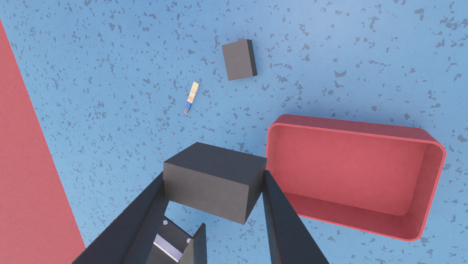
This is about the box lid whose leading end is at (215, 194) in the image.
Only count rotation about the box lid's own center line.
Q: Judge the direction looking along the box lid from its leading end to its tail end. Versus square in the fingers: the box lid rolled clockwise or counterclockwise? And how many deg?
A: Counterclockwise, 20 degrees
